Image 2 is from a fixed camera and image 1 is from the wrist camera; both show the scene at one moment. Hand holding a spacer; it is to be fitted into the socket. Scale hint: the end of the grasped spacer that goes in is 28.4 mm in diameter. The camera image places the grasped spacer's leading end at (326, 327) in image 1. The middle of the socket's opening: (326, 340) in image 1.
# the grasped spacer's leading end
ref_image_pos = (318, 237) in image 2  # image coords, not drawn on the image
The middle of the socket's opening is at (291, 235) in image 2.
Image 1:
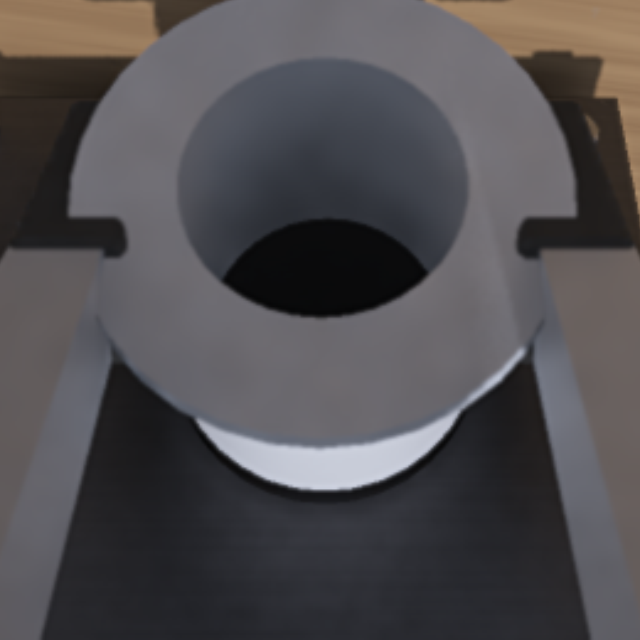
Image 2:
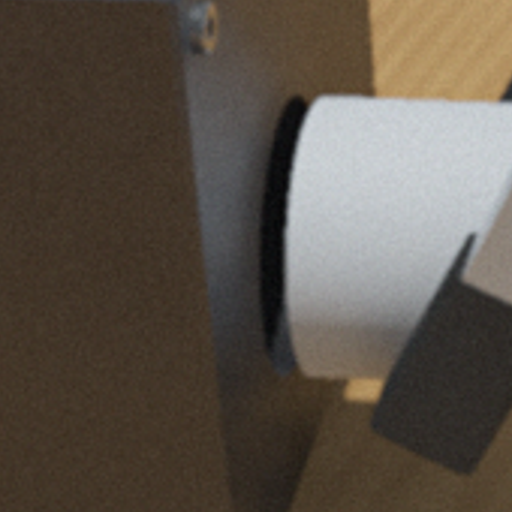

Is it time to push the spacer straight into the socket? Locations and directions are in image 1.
Yes. It's lined up and straight, so push it straight in.
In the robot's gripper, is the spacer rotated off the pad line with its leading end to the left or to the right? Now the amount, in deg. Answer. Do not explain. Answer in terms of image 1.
0°
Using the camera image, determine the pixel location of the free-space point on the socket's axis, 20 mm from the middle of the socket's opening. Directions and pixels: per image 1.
(324, 239)
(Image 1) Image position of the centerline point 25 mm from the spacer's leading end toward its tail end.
(323, 191)
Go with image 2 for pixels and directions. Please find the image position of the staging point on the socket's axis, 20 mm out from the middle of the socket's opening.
(486, 245)
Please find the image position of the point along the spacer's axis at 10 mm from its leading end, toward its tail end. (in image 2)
(415, 241)
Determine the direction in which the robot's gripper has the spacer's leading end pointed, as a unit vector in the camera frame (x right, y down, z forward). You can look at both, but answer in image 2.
[-0.96, -0.05, 0.27]
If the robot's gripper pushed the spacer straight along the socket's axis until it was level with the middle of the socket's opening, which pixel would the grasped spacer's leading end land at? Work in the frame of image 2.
(291, 235)
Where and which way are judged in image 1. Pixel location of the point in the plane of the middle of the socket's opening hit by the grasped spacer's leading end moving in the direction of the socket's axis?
(327, 339)
